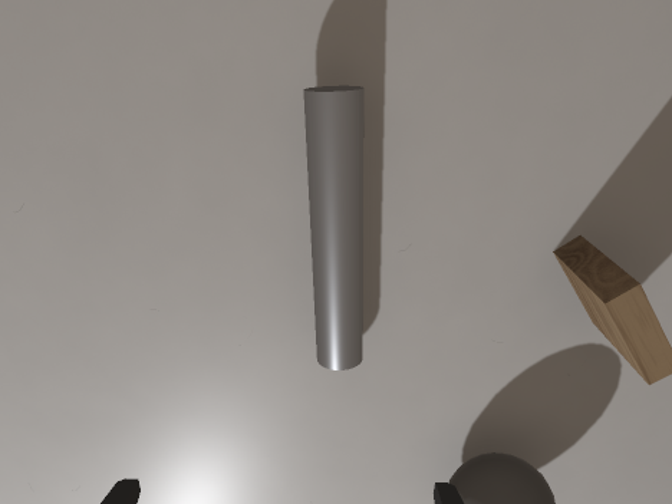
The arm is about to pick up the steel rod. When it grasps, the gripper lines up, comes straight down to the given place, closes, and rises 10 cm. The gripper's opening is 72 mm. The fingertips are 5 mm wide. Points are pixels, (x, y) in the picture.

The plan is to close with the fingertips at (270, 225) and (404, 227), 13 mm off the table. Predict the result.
It's held firmly, and lifts cleanly.
